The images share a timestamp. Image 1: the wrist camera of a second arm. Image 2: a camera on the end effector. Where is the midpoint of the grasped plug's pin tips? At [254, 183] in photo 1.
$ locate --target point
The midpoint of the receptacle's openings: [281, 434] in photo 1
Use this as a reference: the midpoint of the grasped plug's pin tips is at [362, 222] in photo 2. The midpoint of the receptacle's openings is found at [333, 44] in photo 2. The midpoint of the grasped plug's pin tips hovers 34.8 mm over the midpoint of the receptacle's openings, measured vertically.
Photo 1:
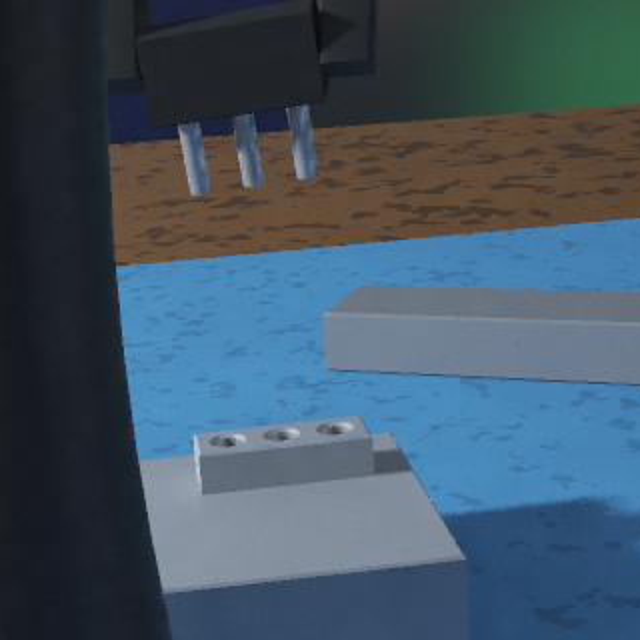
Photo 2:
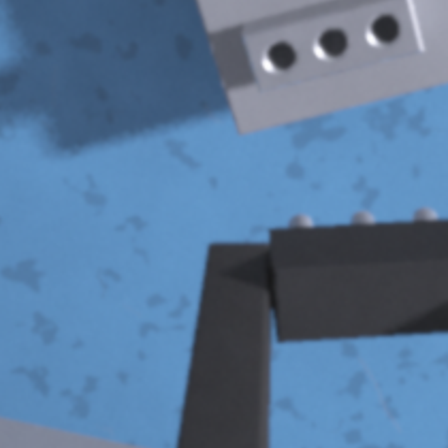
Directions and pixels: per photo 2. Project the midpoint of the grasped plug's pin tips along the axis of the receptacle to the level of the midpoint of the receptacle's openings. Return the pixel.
[354, 119]
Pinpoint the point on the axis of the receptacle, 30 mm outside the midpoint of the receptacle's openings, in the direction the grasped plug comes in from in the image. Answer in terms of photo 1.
[267, 234]
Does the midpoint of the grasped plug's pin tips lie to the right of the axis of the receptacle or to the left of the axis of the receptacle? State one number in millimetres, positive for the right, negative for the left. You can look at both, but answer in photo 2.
+2.5
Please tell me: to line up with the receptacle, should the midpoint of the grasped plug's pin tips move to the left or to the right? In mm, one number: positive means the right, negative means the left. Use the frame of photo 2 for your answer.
-2.5
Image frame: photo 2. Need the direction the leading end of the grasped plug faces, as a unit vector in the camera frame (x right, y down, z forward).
[-0.06, -0.30, 0.95]
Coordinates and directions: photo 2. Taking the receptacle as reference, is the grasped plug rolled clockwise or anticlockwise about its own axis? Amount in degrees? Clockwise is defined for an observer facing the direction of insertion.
clockwise, 14°
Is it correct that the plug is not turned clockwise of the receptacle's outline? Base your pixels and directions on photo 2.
No
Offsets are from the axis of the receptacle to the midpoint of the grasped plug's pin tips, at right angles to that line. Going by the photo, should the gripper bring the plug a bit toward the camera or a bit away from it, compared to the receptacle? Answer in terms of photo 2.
A bit toward the camera, 12.3 mm.
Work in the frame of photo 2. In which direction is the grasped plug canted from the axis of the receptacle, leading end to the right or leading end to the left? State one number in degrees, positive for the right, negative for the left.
-5
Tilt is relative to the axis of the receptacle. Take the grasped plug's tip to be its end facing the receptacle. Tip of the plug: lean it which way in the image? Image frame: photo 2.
Right
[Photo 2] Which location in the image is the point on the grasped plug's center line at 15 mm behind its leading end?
[377, 268]
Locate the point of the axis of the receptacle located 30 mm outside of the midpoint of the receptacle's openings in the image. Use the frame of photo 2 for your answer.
[336, 120]
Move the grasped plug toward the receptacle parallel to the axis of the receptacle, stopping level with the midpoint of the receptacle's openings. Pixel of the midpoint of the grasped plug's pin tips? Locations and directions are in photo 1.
[270, 408]
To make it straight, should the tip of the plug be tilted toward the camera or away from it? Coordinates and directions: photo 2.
The tip should be tilted 5° toward the camera.
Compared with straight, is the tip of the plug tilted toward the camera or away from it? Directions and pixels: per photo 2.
The tip is tilted 5° away from the camera.
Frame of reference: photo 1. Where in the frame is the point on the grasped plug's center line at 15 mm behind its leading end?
[236, 82]
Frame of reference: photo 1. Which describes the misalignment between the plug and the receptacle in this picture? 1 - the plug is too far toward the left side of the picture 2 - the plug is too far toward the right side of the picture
1
